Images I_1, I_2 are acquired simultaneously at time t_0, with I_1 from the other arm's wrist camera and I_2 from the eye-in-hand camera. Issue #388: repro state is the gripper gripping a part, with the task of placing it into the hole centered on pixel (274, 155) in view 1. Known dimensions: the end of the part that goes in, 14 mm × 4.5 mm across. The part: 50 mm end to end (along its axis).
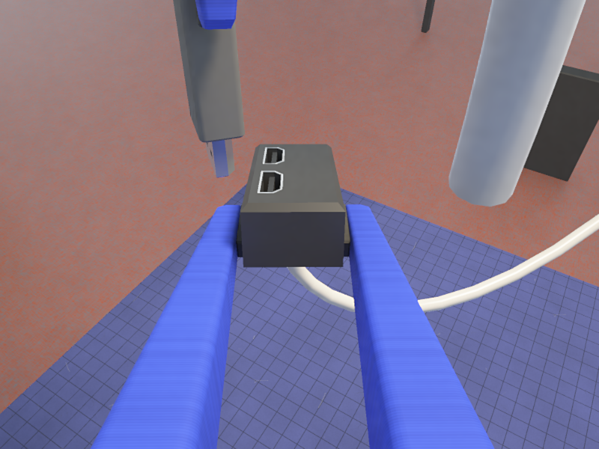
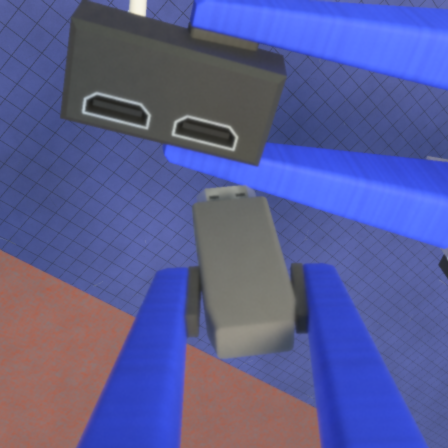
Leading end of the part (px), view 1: x=221, y=163
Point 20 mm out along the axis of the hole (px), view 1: x=272, y=84
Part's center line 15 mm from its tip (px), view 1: x=213, y=99
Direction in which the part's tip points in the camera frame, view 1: [0.02, 0.84, 0.55]
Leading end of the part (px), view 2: x=225, y=194
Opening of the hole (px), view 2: x=117, y=109
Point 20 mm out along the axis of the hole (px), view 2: x=104, y=147
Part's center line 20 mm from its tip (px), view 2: x=235, y=244
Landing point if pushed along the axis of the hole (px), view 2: x=225, y=179
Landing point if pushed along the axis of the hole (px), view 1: x=223, y=193
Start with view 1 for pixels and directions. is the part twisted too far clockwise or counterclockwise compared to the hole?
counterclockwise
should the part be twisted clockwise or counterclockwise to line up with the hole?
clockwise
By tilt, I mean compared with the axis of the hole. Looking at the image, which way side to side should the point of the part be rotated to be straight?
Left
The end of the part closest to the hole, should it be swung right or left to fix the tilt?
It should be swung left.
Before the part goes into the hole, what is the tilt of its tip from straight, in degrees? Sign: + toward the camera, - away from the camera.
-7°
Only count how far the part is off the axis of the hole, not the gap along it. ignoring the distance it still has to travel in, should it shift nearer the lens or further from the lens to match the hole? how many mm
further from the lens, 27.5 mm
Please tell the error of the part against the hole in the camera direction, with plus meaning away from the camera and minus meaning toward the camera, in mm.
-27.5 mm
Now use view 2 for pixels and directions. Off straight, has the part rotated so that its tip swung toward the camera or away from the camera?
Toward the camera
